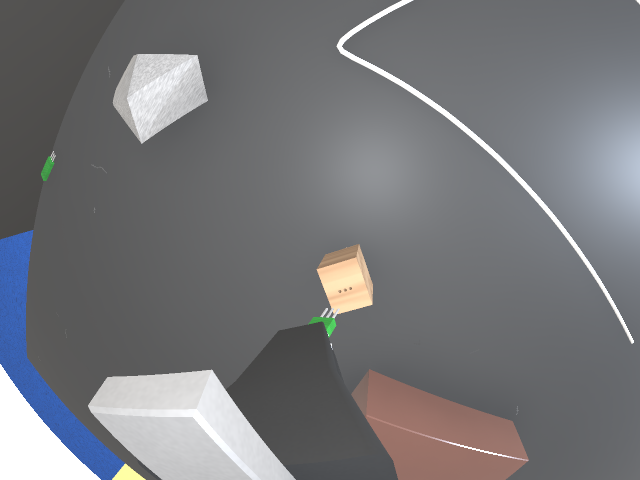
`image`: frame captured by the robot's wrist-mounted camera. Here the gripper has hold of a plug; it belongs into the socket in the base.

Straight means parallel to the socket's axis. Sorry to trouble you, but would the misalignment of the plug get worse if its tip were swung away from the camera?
No
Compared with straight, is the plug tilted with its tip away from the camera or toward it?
It's tilted with its tip toward the camera.
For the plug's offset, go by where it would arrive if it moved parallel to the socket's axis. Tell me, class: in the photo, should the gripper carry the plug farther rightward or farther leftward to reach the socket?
It should carry it farther rightward.
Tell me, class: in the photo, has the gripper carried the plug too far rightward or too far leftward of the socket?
It has carried it too far leftward.
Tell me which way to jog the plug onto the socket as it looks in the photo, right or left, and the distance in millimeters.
Right, 2.8 millimeters
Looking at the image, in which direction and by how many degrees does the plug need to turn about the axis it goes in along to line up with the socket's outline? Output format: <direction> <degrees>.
counterclockwise 8
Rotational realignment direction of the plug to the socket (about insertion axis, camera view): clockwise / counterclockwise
counterclockwise
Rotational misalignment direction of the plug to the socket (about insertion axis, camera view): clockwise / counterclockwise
clockwise
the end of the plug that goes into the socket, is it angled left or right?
right
